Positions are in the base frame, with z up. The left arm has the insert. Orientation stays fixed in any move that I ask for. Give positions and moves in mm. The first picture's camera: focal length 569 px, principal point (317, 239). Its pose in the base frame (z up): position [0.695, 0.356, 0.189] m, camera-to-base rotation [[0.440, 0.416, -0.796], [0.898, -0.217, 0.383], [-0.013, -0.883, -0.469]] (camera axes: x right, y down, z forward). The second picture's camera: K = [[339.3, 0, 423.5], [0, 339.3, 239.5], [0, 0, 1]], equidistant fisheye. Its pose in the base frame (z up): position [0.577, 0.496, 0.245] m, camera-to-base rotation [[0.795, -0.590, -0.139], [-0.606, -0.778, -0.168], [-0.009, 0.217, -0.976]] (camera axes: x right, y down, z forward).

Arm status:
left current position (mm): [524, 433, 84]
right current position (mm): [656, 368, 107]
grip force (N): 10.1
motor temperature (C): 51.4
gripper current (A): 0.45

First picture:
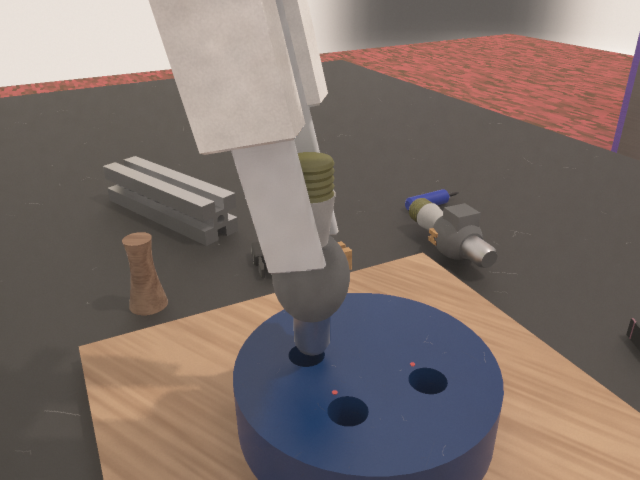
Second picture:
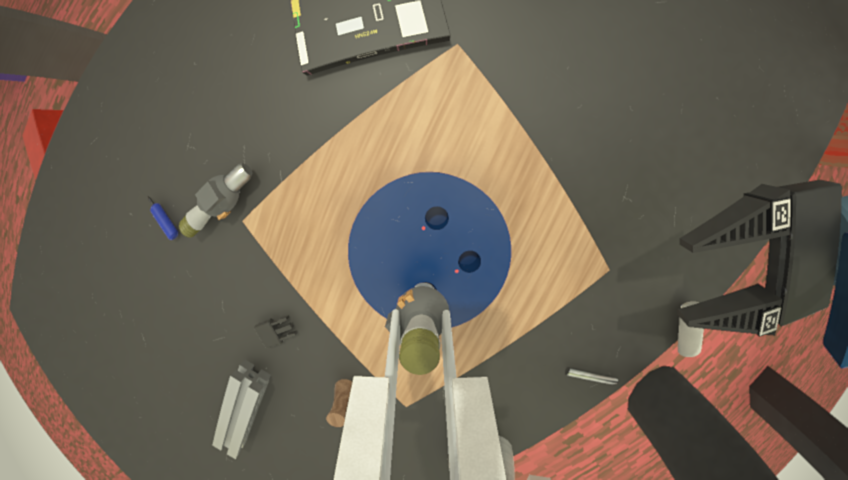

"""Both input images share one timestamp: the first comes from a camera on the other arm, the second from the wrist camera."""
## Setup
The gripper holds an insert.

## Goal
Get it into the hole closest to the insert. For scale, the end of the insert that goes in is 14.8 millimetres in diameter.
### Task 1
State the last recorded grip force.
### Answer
10.1 N

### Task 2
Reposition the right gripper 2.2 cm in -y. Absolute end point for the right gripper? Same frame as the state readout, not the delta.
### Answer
[656, 346, 107]
